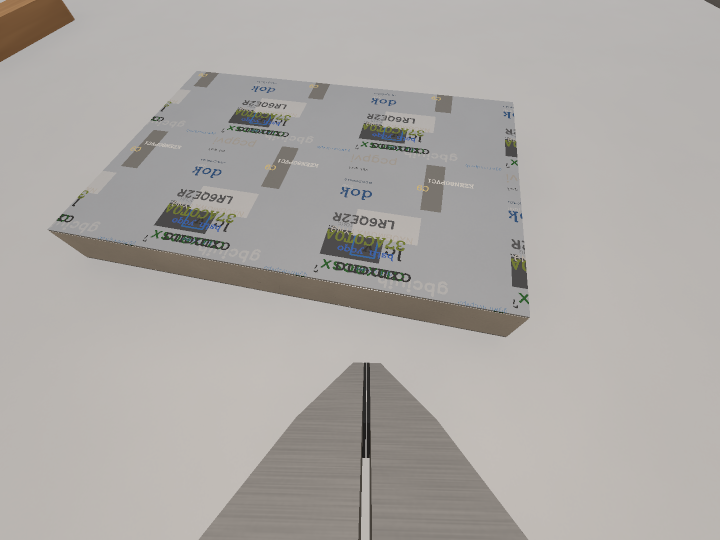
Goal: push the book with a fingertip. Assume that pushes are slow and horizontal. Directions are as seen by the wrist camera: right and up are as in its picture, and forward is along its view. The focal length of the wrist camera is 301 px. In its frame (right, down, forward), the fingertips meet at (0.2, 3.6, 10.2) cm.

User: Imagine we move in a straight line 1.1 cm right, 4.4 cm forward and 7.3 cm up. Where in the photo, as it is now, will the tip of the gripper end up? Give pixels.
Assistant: (386, 193)

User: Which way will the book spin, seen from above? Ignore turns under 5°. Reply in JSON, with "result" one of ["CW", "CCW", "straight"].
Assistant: {"result": "CCW"}

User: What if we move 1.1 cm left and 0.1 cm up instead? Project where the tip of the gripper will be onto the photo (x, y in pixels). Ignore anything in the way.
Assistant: (334, 374)

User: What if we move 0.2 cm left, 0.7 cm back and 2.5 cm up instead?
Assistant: (360, 304)
